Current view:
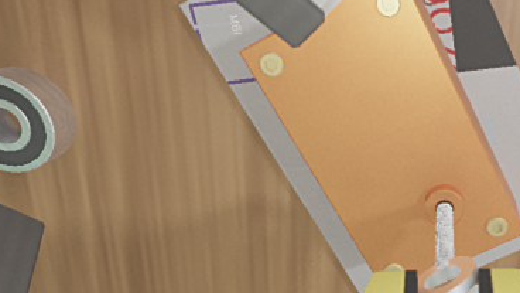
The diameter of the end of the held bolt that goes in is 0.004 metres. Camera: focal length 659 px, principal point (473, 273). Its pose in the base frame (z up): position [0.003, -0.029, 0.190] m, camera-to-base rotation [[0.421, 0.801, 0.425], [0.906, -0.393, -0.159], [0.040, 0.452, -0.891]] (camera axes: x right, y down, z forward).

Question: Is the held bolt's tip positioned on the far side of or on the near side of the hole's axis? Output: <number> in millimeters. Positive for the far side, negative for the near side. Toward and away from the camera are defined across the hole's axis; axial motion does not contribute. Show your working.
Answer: Tip at (444, 210), hole at (444, 208)
Gap along the axis ≈ 1.0 mm
Pushed straight in, it lands at (444, 208)
Its miss has a component of 0.0 px to the far side
Scale that way ≈ 3.84 px/mm
Offset = 0.0 / 3.84 = 0.0 mm
=> 0.0
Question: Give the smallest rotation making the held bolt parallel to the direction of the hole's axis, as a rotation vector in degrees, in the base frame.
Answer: [0, 0, 0]
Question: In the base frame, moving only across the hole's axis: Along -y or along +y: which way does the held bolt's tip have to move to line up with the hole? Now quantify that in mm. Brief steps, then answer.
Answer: Move right ≈ 0.0 mm, along [0.44, 0.90, 0.00]
Move to the far side ≈ 0.0 mm, along [0.90, -0.44, 0.00]
y: 0.0 × 0.9 + 0.0 × -0.44 = 0.0 mm
=> 0.0 mm
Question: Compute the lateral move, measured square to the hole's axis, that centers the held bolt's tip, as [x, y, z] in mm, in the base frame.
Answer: [0.0, 0.0, 0.0]
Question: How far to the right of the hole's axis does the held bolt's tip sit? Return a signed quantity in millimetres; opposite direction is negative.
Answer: 0.0
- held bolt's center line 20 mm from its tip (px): (444, 244)
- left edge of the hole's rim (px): (435, 208)
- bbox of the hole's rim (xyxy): [435, 199, 454, 217]
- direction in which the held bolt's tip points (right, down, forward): [-0.04, -0.45, 0.89]
